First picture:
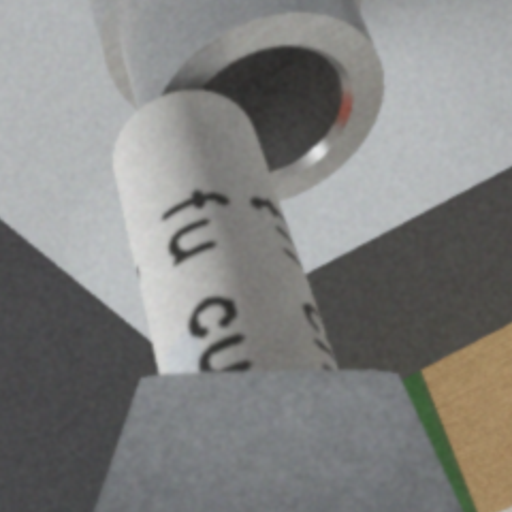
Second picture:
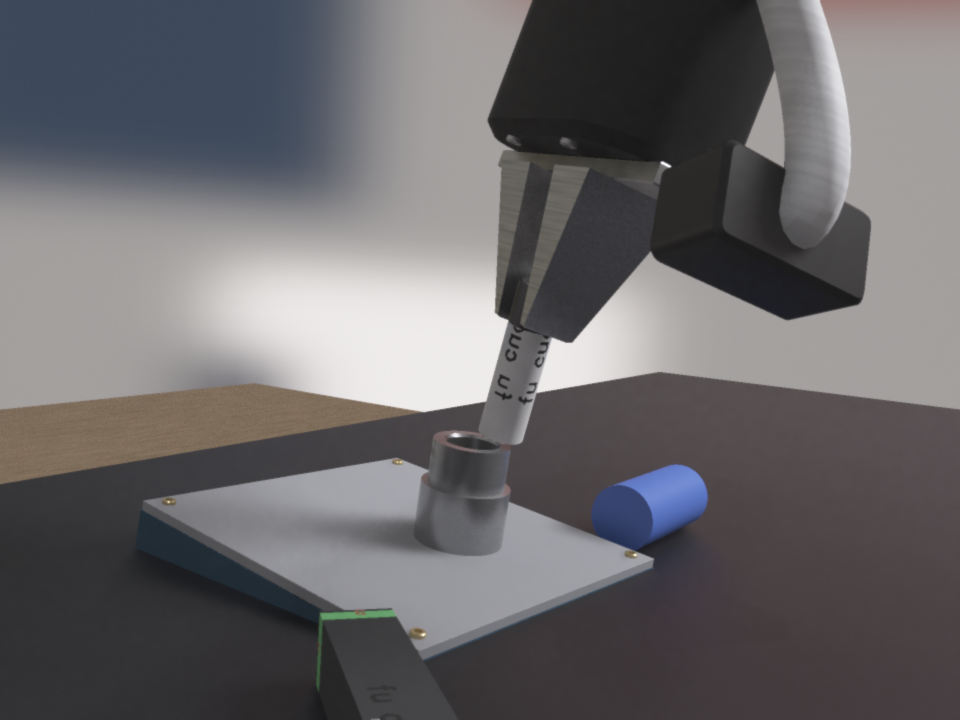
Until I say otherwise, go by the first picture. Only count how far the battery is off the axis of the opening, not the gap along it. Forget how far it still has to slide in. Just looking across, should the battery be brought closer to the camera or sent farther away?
farther away
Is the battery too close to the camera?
Yes.
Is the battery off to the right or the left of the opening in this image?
The left
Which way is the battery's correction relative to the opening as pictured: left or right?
Right
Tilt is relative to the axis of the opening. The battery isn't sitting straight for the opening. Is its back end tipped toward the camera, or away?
Toward
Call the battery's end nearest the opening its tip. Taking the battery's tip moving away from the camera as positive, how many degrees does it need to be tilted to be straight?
-10°
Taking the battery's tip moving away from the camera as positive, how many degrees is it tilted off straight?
10°
